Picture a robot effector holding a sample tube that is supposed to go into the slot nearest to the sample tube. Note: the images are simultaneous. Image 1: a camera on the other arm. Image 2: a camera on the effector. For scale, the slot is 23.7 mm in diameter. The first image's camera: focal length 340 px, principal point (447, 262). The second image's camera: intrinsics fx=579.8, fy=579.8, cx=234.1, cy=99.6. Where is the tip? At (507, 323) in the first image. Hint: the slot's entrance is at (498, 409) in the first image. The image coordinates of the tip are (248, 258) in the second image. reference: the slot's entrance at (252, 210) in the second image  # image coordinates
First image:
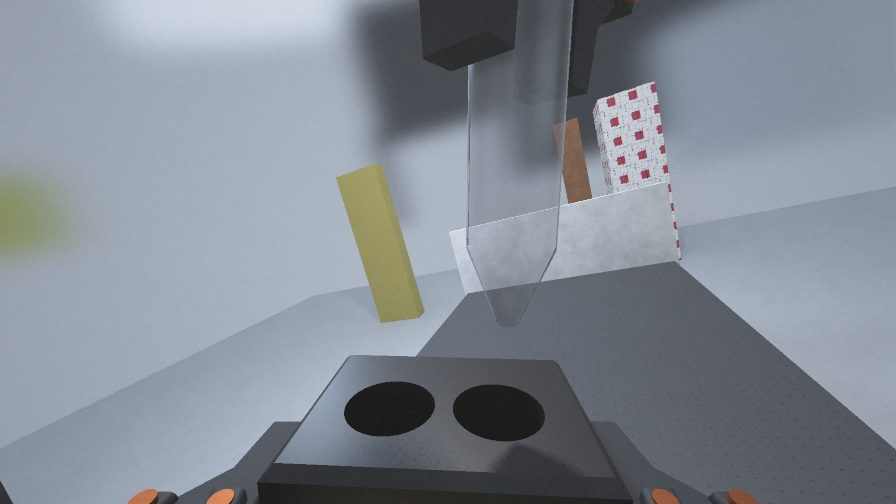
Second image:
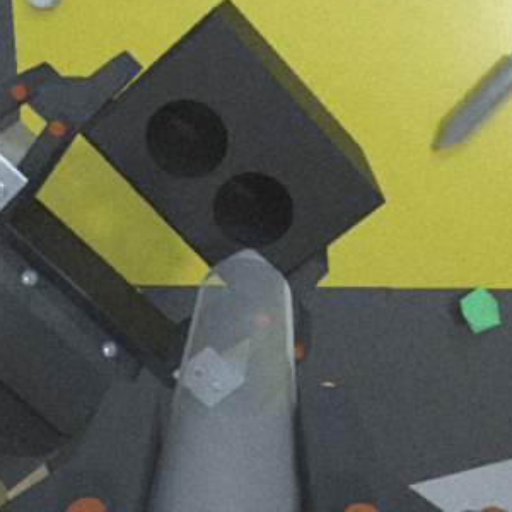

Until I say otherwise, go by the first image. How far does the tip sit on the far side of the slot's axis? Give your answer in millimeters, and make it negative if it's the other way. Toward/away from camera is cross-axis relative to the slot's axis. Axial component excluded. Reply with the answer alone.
-1
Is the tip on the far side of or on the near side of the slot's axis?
near side
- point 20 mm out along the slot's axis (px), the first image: (500, 337)
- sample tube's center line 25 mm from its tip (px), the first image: (511, 219)
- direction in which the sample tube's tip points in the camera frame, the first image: [0.00, 0.98, 0.20]
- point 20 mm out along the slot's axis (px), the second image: (249, 243)
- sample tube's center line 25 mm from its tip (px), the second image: (242, 317)
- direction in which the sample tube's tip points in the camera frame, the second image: [0.07, -0.23, 0.97]
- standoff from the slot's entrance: 24 mm
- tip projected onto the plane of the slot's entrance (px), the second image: (252, 216)
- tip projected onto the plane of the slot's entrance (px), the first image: (503, 412)
